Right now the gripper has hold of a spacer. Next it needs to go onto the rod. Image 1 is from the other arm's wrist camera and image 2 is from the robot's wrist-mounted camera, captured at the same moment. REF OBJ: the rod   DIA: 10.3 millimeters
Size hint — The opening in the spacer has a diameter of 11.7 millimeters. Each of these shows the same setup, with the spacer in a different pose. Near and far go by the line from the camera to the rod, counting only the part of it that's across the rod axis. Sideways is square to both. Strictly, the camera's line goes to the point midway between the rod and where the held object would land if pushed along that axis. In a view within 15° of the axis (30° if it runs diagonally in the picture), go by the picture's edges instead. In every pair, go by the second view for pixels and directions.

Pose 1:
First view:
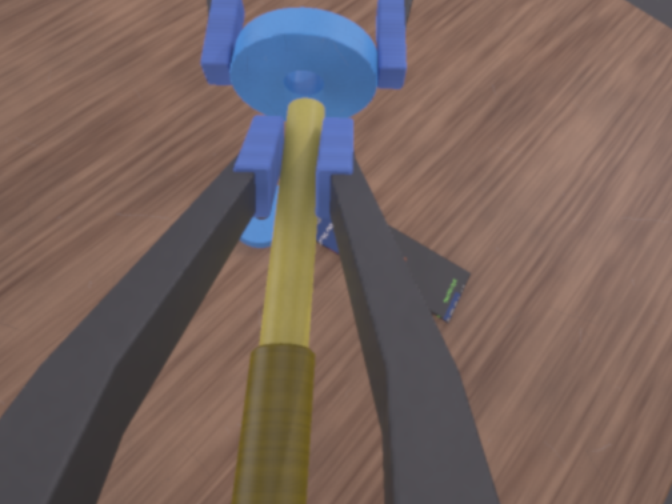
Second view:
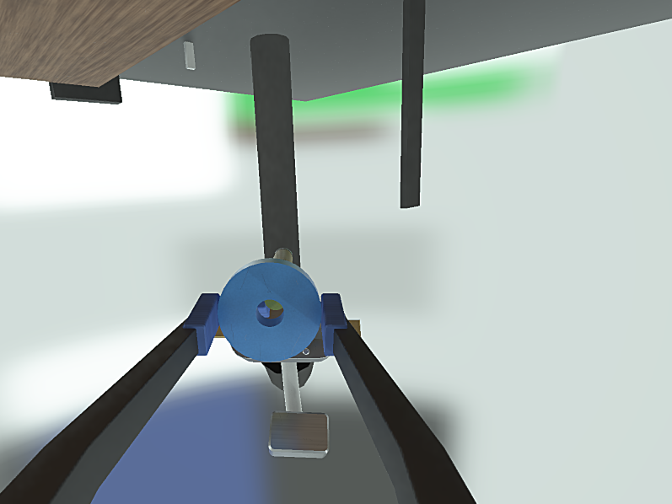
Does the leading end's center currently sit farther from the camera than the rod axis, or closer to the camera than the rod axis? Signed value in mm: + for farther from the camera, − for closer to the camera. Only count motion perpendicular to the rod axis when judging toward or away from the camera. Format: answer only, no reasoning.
0
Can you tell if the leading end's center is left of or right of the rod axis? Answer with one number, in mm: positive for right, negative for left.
-1
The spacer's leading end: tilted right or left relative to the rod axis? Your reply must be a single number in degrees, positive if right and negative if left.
-1
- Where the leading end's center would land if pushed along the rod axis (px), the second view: [272, 299]

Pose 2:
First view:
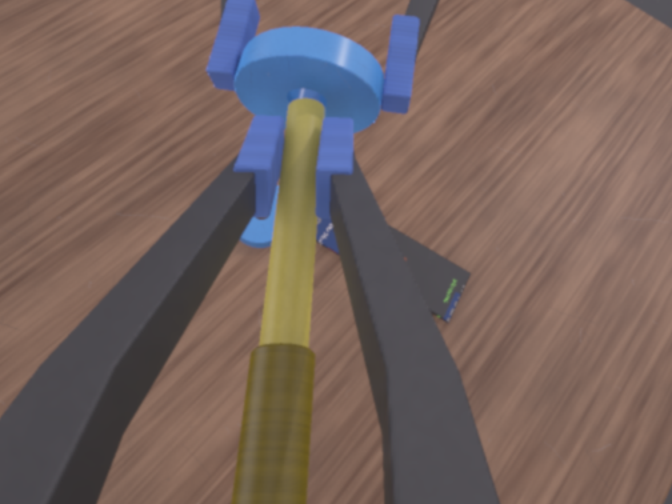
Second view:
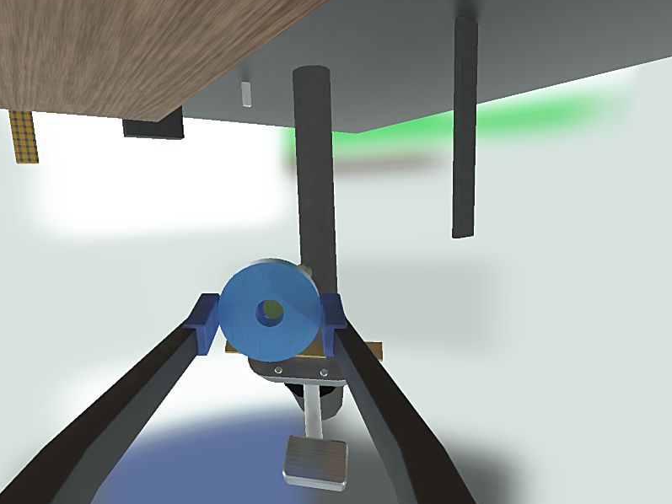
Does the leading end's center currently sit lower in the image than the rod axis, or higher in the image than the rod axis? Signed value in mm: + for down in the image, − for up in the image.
-2
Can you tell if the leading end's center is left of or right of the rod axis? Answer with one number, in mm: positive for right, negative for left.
0
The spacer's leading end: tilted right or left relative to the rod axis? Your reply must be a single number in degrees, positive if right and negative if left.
-7
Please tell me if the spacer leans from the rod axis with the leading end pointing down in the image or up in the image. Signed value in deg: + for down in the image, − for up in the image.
-5
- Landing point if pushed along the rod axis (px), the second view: [273, 303]

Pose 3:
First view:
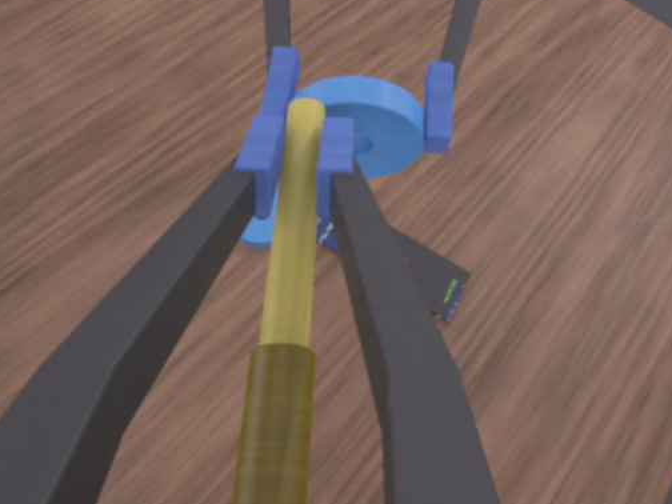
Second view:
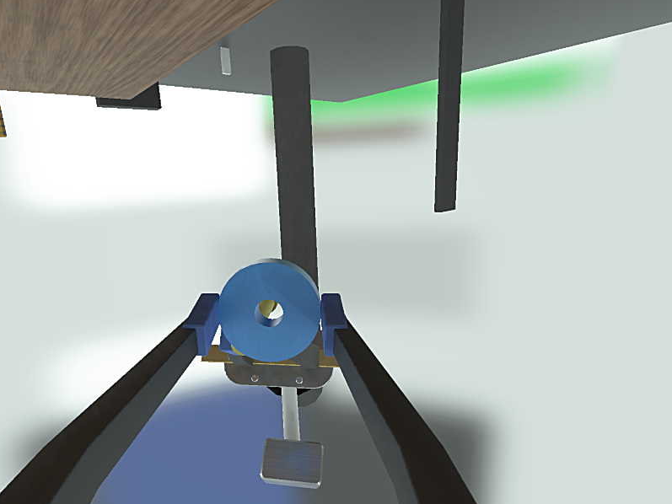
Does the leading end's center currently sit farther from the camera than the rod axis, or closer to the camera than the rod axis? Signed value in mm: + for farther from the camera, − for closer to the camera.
-23
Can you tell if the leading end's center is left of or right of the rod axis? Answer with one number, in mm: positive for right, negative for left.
3
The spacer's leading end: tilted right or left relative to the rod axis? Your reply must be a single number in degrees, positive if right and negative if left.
-1
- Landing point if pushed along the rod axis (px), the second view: [272, 305]
